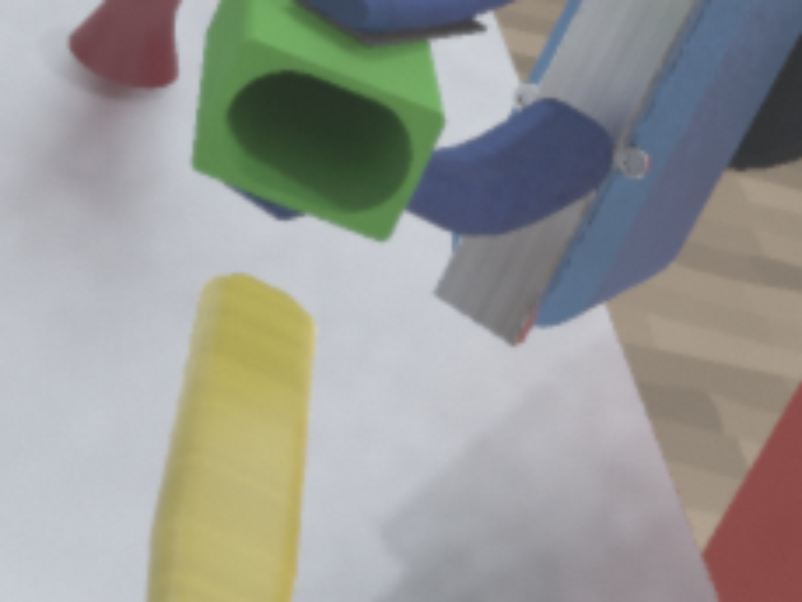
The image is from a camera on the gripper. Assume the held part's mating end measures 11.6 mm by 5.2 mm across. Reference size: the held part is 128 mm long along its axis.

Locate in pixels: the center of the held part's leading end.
[260, 296]
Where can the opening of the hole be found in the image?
[317, 142]
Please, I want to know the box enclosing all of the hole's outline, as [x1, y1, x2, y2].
[224, 70, 412, 213]
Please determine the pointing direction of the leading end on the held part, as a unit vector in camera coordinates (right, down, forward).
[0.07, -0.32, 0.94]
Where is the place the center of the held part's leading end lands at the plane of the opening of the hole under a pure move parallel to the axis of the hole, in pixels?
[261, 243]
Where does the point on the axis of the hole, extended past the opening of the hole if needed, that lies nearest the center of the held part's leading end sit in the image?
[319, 190]
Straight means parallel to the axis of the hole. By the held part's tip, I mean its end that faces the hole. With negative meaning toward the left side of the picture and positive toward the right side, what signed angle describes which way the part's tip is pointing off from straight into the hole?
+3°
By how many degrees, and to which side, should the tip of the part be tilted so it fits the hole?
3° to the left
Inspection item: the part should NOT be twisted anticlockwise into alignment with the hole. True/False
False
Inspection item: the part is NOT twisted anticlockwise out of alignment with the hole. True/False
True
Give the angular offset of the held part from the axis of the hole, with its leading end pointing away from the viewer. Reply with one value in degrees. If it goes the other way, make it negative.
1
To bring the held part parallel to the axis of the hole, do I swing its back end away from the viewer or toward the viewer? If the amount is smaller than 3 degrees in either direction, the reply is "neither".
neither
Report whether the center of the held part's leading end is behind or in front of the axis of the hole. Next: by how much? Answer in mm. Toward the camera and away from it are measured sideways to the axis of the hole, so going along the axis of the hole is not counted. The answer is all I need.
10.9 mm behind
